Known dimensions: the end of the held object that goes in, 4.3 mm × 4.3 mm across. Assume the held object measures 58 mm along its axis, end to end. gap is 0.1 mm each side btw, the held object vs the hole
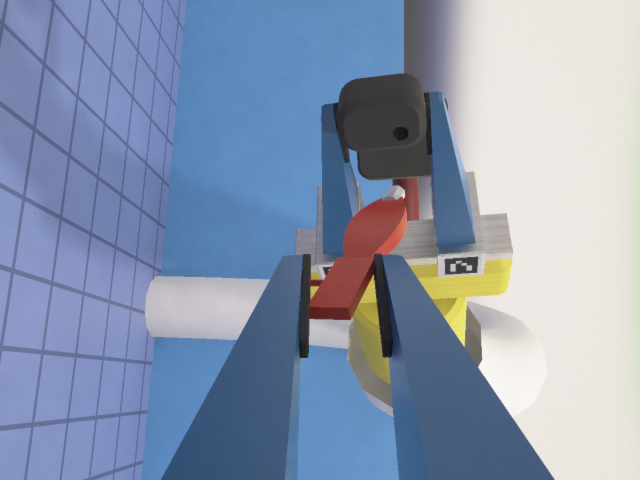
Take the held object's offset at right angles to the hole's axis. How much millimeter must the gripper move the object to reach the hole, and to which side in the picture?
1.7 mm to the right
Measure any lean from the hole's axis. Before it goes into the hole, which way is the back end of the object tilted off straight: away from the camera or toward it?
The back end is tilted 14° toward the camera.
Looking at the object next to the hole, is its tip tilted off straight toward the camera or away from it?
Its tip is tilted off away from the camera.
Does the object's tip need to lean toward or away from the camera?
It needs to lean toward the camera.
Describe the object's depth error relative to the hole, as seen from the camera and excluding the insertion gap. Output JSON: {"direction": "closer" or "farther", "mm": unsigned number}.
{"direction": "farther", "mm": 1.1}
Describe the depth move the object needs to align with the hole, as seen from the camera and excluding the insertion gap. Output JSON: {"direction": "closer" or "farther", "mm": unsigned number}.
{"direction": "closer", "mm": 1.1}
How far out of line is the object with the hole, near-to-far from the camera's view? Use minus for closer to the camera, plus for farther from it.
+1.1 mm
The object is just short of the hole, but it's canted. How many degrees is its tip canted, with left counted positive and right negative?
-12°
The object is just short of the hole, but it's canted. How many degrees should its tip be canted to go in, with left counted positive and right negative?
+12°
